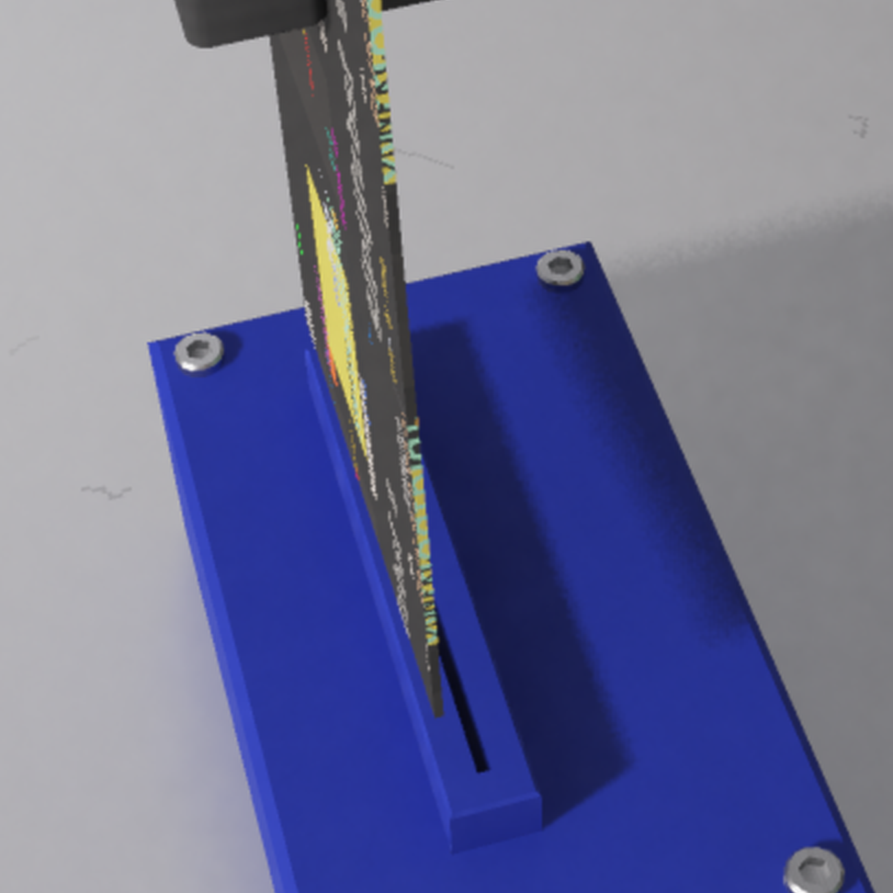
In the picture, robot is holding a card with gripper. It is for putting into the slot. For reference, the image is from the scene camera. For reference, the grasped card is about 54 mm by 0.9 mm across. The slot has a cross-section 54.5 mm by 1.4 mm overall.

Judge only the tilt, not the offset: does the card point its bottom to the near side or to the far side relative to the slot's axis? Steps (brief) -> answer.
Bottom at (370, 504)
50 mm back along its center line: (327, 128)
If it were straight, that would be at (331, 148)
The difference has a component of 21.0 px to the far side
At about 8.12 px/mm, that's 21.0 / 8.12 = 2.6 mm
Its top leans asin(2.6 / 50) = 3° that way, so its bottom points to the near side
So: Near side

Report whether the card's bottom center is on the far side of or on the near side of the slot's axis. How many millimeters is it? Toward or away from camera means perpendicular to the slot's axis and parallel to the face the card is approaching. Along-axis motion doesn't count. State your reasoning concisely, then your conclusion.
Bottom at (370, 504), slot at (413, 553)
Gap along the axis ≈ 12.3 mm
Pushed straight in, it lands at (377, 575)
Its miss has a component of 18.9 px to the near side
Scale that way ≈ 7.82 px/mm
Offset = 18.9 / 7.82 = 2.4 mm
So: 2.4 mm to the near side

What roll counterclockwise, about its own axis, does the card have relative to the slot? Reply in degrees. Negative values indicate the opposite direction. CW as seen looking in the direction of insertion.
0
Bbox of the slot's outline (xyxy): [347, 368, 489, 766]
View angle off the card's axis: 40°
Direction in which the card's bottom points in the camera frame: [0.05, 0.72, 0.69]
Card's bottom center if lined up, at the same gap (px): (406, 481)
